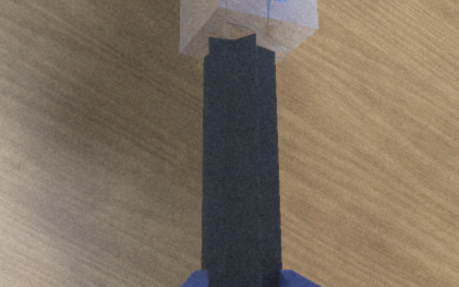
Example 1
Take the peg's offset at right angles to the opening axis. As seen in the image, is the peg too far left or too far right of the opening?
Too far left
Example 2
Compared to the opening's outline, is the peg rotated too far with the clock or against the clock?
against
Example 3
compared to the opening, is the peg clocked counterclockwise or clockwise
counterclockwise
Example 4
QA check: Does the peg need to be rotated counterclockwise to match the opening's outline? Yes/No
No
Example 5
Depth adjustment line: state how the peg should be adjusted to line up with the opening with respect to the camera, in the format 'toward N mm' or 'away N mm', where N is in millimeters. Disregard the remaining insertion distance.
away 1.4 mm
